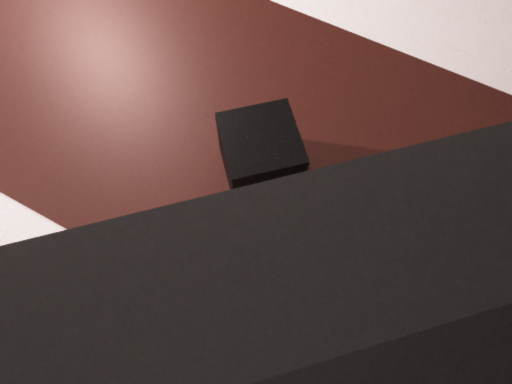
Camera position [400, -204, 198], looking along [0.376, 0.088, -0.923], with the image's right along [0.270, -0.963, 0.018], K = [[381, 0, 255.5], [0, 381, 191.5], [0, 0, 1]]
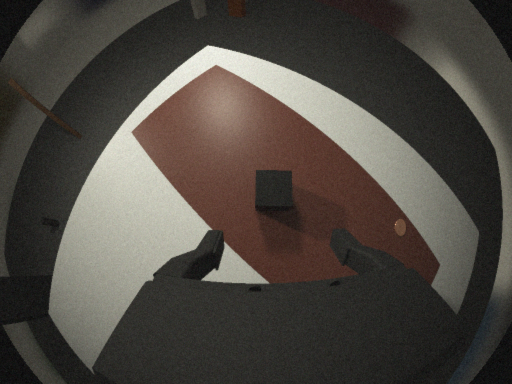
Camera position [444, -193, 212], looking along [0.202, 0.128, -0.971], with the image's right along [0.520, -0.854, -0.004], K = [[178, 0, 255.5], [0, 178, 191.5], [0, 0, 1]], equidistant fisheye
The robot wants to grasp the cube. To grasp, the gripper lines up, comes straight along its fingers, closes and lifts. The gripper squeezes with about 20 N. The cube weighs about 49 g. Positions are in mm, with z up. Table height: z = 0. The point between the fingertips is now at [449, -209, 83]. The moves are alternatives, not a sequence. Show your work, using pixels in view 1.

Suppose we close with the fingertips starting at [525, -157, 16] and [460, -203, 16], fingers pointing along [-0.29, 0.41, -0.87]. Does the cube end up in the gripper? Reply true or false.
Open fingertips: [230, 100] and [279, 225]
Their height above the table: 16 mm
Way in: clear.
The fingers overlap it by 30 mm from their tips.
Width at the pads: 39 mm
Once gripped, the pads press on it head-on.
Weight: about 49 g
Center of mass: [259, 155]
The pads can hold that.
Answer: true

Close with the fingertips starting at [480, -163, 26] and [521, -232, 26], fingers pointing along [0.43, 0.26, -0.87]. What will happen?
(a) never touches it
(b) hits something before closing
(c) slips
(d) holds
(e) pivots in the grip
Open fingertips: [214, 162] and [361, 127]
Their height above the table: 26 mm
Way in: clear.
The fingers overlap it by 18 mm from their tips.
Width at the pads: 37 mm
Once gripped, the pads press on it head-on.
Weight: about 49 g
Center of mass: [259, 155]
The pads can hold that.
Answer: d

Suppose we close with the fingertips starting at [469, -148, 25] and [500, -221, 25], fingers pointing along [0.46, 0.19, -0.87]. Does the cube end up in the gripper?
Open fingertips: [177, 173] and [333, 157]
Their height above the table: 25 mm
Way in: clear.
The fingers overlap it by 17 mm from their tips.
Width at the pads: 38 mm
Once gripped, the pads press on it head-on.
Weight: about 49 g
Center of mass: [259, 155]
The pads can hold that.
Answer: Yes

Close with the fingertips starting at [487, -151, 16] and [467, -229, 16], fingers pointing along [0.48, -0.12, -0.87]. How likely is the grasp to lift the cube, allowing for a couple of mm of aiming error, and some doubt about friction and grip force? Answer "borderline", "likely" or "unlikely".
Open fingertips: [198, 153] and [332, 224]
Their height above the table: 16 mm
Way in: clear.
The fingers overlap it by 25 mm from their tips.
They meet a corner or a slope.
That's too steep for friction to hold.
Answer: unlikely

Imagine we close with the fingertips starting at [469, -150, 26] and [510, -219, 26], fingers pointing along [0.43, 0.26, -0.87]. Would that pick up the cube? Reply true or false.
Open fingertips: [181, 174] and [333, 138]
Their height above the table: 26 mm
Way in: clear.
The fingers overlap it by 17 mm from their tips.
Width at the pads: 37 mm
Once gripped, the pads press on it head-on.
Weight: about 49 g
Center of mass: [259, 155]
The pads can hold that.
Answer: true

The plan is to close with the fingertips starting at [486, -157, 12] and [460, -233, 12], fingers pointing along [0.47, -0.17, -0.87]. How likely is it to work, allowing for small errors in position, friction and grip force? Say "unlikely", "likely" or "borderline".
Open fingertips: [209, 160] and [335, 242]
Their height above the table: 12 mm
Way in: clear.
The fingers overlap it by 28 mm from their tips.
They only catch its edge, so the first finger pushes it aside.
Answer: unlikely

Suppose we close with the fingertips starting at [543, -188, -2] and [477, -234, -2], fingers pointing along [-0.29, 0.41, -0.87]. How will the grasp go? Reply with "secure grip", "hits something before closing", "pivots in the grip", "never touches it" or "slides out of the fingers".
Open fingertips: [286, 106] and [338, 220]
Their height above the table: -2 mm
Way in: a finger hits the table at [299, 96].
Answer: hits something before closing

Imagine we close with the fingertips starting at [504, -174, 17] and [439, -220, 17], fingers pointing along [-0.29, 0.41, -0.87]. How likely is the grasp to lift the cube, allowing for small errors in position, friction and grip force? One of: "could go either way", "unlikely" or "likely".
Open fingertips: [248, 136] and [303, 274]
Their height above the table: 17 mm
Way in: a finger hits the cube at [284, 98].
Answer: unlikely
